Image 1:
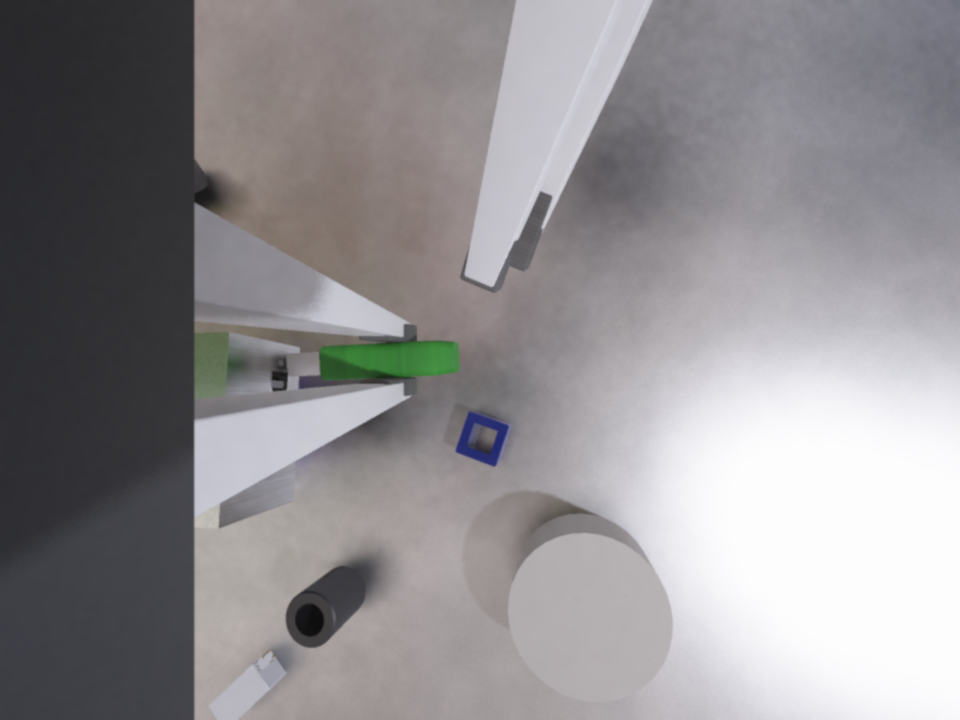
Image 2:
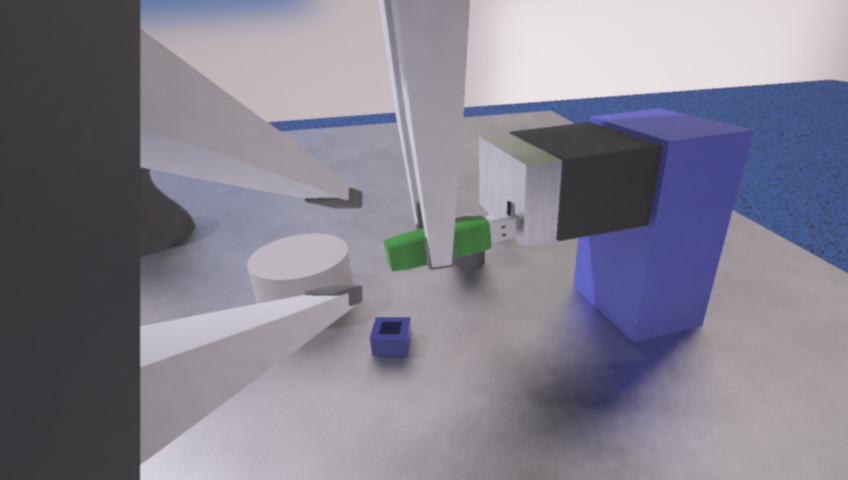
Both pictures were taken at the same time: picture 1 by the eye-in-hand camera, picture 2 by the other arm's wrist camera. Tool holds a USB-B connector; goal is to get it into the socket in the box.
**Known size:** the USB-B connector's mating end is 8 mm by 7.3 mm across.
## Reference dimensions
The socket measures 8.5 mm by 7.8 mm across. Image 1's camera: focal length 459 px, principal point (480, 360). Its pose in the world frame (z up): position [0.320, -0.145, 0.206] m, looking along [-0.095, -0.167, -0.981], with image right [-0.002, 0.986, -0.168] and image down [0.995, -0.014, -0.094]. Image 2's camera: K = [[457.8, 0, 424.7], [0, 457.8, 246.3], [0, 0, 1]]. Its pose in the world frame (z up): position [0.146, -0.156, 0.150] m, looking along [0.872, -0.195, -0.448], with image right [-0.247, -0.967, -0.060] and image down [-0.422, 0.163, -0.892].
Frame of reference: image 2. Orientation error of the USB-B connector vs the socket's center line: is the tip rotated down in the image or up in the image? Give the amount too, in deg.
4° up

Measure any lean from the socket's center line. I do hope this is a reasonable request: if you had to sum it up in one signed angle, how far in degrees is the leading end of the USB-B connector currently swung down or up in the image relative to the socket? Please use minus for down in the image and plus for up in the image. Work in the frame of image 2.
+4°

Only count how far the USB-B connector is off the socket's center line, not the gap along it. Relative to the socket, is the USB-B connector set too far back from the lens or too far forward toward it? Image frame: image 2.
Too far forward toward the lens, 4 mm.

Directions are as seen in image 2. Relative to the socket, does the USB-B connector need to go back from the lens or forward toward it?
Back from the lens, 4 mm.

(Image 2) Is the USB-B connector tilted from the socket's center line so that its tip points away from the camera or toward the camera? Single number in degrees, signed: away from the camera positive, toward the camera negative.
1

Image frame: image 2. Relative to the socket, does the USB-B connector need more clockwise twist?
Yes.

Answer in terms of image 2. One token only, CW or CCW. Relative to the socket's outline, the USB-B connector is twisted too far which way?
CCW

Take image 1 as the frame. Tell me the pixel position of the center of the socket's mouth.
(279, 384)

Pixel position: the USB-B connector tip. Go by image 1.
(292, 365)

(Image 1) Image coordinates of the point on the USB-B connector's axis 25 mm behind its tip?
(367, 361)

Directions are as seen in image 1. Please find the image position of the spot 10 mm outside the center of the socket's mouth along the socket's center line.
(308, 384)

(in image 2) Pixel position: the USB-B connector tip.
(512, 225)

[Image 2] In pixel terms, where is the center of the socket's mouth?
(510, 210)

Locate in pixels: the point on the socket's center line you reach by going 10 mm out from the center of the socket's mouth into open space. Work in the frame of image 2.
(488, 214)

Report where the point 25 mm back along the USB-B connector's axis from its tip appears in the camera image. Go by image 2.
(456, 239)

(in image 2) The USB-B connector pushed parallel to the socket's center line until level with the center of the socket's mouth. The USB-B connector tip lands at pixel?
(516, 224)

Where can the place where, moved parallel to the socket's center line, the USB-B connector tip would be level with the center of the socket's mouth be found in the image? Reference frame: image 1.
(287, 365)

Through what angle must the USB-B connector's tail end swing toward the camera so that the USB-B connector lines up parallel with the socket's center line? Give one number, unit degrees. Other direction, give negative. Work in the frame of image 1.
4

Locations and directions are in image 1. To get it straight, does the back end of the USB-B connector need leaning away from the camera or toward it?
Toward the camera
